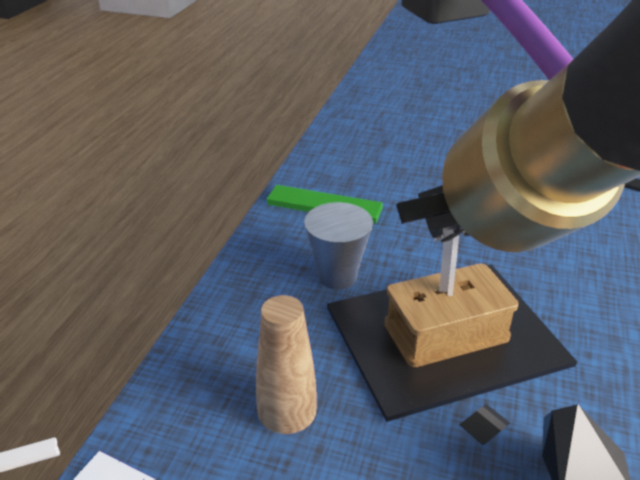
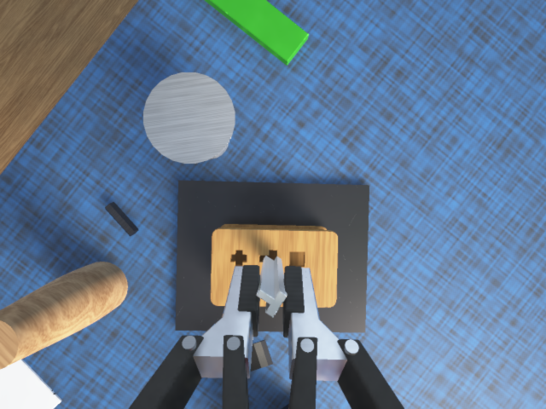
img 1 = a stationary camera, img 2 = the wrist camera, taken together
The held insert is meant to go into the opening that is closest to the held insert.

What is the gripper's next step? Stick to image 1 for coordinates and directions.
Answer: Swing the held insert's back end 2.3° right, pivoting on its tip. Roll it 31.3° counterclockwise, as seen from its back end. Shift the held insert 2.5 mm left. Then push it straight in.
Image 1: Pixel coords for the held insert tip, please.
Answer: (445, 291)
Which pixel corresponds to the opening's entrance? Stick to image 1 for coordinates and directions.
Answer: (442, 290)
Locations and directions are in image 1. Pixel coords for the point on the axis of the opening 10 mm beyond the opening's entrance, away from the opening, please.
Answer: (444, 280)
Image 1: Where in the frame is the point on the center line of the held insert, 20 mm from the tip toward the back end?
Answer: (448, 270)
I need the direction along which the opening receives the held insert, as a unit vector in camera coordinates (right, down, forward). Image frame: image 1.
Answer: [0.00, 0.80, 0.60]
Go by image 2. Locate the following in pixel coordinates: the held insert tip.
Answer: (271, 261)
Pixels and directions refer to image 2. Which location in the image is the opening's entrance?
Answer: (268, 258)
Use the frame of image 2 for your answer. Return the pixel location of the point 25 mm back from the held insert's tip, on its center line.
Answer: (270, 269)
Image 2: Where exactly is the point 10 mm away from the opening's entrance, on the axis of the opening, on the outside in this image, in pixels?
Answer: (268, 262)
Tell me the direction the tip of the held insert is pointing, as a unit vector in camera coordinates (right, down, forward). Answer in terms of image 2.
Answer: [0.00, 0.01, 1.00]
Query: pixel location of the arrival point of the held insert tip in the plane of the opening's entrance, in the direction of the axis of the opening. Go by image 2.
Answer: (271, 261)
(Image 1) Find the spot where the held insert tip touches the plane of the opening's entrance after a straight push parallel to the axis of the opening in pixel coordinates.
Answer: (445, 291)
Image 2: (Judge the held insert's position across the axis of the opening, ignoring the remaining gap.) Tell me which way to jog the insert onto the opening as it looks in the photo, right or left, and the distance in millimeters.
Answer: Left, 2.0 millimeters
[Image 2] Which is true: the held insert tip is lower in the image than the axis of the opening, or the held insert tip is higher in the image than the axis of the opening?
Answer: Lower
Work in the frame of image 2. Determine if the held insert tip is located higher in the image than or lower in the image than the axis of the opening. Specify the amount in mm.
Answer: 1.5 mm lower
